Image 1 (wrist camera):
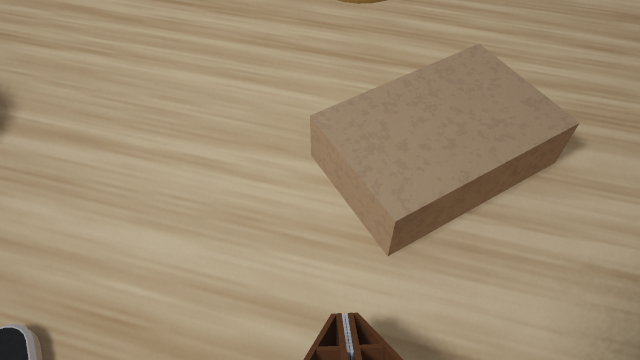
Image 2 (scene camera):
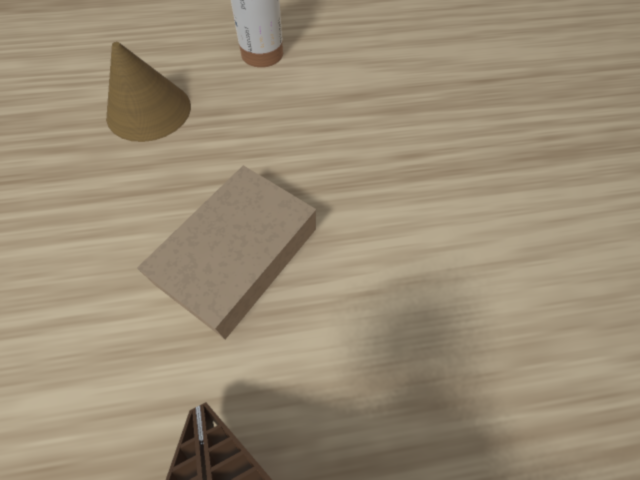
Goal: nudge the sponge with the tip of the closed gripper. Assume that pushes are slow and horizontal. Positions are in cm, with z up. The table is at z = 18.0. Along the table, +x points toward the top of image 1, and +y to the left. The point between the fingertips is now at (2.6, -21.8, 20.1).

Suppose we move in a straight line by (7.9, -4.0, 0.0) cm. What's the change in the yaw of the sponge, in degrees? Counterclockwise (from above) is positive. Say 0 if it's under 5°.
0
